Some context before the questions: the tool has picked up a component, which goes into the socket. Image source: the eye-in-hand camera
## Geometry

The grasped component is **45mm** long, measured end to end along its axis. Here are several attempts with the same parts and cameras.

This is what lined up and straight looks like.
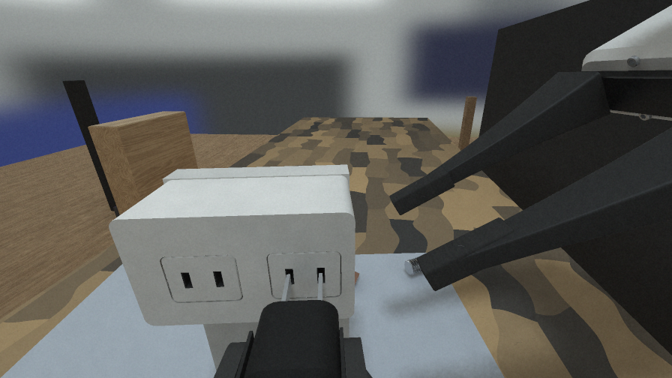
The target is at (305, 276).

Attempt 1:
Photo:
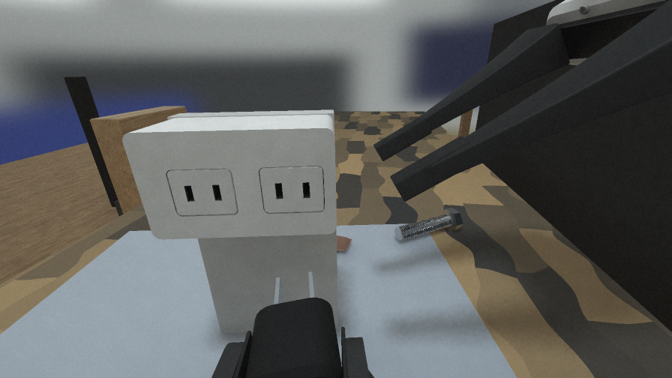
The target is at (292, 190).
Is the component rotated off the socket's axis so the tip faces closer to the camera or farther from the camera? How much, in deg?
Farther, 2 degrees
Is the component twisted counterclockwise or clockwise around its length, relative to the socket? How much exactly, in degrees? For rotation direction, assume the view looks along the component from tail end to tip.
Counterclockwise, 5 degrees
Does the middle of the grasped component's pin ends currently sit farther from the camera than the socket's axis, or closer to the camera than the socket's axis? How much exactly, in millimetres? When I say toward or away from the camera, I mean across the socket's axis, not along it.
Farther, 24 mm
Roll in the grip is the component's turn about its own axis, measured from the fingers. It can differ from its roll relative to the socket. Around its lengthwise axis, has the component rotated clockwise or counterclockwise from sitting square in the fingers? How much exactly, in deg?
Counterclockwise, 5 degrees
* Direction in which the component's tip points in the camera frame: [-0.14, -0.38, 0.91]

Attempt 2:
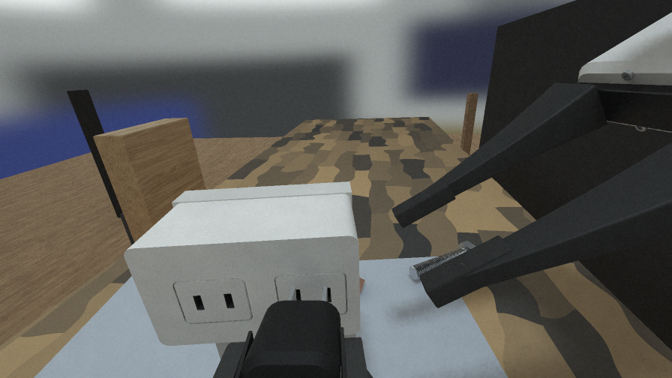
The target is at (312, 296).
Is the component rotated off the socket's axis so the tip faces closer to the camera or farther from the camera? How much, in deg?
Farther, 12 degrees
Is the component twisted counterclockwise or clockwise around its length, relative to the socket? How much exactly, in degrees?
Clockwise, 2 degrees
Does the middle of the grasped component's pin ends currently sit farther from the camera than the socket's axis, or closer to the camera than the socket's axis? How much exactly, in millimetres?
Closer, 4 mm
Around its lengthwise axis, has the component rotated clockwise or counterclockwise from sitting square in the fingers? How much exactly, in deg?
0 degrees
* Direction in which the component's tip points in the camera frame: [0.02, -0.18, 0.98]

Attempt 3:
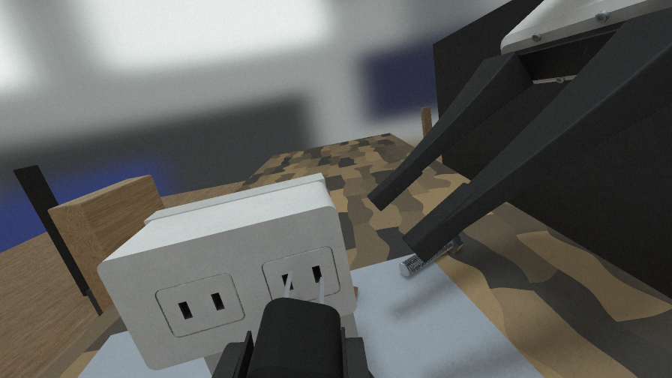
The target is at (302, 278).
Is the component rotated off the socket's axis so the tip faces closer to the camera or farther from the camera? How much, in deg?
Closer, 7 degrees
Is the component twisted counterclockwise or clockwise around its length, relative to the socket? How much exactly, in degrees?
Clockwise, 26 degrees
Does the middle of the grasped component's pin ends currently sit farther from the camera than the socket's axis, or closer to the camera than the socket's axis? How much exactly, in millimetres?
Closer, 2 mm
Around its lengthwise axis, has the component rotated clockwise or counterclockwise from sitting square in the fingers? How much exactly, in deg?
Clockwise, 17 degrees
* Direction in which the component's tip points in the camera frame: [-0.03, -0.39, 0.92]

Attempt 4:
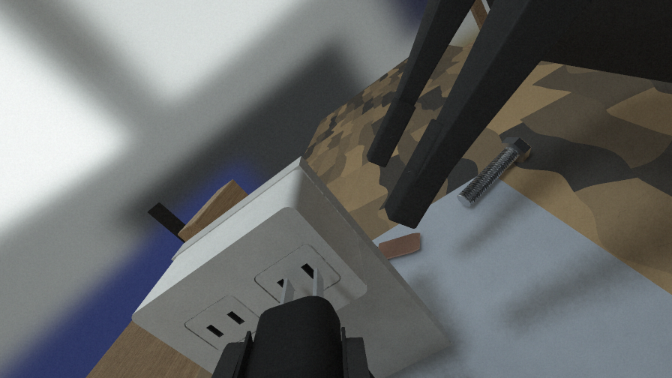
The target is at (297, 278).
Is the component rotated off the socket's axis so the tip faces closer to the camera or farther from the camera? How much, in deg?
0 degrees
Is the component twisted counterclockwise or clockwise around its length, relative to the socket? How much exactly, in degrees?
Clockwise, 15 degrees
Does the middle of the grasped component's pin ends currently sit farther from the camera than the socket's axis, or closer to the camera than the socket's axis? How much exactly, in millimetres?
Closer, 3 mm
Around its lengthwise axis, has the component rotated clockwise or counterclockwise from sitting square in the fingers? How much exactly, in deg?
Counterclockwise, 20 degrees
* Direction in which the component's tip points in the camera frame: [-0.04, -0.40, 0.92]

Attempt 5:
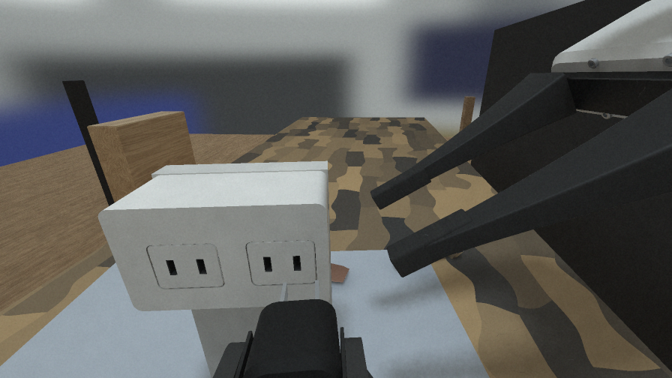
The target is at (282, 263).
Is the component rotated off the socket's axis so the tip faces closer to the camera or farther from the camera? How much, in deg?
Farther, 8 degrees
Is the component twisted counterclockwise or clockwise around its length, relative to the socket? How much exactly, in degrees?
0 degrees
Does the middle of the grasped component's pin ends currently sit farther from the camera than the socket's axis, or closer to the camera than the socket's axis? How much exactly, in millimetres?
Farther, 1 mm
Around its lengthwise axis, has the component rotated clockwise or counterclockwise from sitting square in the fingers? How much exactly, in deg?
0 degrees
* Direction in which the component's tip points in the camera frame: [-0.08, -0.26, 0.96]

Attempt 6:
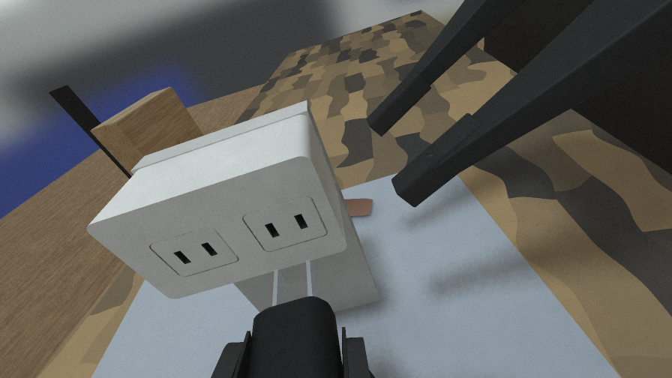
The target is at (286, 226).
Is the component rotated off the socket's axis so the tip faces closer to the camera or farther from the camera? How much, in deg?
Farther, 1 degree
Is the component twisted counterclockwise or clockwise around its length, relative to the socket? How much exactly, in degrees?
Clockwise, 2 degrees
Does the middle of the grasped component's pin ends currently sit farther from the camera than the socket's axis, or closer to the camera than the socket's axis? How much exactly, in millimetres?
Farther, 9 mm
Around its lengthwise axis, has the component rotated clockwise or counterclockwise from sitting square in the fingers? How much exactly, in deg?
Counterclockwise, 14 degrees
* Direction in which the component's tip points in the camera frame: [-0.14, -0.57, 0.81]
